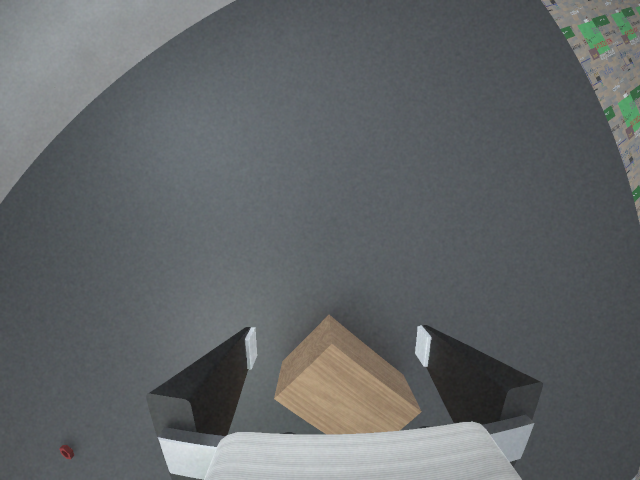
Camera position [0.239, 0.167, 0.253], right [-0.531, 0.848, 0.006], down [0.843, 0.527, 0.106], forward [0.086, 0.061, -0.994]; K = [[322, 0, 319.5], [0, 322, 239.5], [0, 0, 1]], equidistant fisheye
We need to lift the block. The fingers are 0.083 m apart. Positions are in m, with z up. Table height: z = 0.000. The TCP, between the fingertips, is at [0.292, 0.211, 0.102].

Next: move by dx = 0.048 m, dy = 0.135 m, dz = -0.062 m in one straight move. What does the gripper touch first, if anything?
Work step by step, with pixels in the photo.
Path of the gripper's tip: [337, 342] to [433, 424]
Height above the table: 0.102 m to 0.040 m
After 0.108 m, a finger hits the block at [356, 420].
Answer: The block
